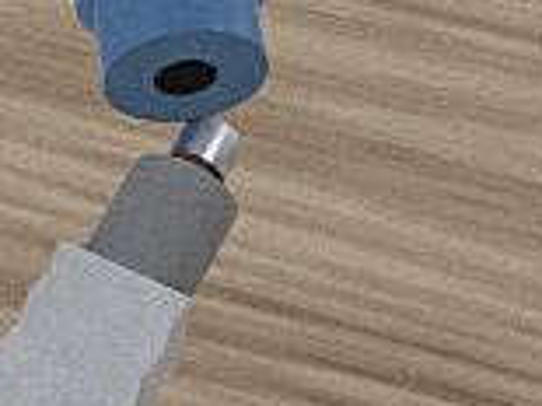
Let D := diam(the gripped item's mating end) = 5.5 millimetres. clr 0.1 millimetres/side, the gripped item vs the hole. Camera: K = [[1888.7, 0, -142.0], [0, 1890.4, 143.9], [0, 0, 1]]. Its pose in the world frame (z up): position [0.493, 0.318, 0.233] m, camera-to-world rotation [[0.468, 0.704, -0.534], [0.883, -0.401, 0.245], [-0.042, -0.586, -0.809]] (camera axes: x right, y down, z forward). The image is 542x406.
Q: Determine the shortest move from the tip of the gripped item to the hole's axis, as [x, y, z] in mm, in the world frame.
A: [-0.7, -1.5, -0.6]
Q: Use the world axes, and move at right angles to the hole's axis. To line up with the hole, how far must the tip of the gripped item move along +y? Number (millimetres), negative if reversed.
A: -1.5
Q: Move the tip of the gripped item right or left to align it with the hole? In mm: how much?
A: left, 1.7 mm
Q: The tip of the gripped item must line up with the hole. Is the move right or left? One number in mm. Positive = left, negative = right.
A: 1.7
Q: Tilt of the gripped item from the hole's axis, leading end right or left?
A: right
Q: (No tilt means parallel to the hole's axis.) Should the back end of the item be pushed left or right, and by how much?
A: Right, 32.2°
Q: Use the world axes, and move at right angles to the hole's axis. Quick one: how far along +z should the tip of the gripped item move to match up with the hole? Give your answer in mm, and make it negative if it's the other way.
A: -0.6
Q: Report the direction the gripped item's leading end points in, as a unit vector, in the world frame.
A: [-0.52, 0.85, 0.08]
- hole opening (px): [185, 78]
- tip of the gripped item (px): [214, 135]
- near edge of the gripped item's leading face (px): [213, 117]
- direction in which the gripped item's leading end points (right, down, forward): [0.50, -0.75, 0.43]
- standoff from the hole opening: 6.6 mm
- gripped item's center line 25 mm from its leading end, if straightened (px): [259, 398]
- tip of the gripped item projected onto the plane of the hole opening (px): [204, 73]
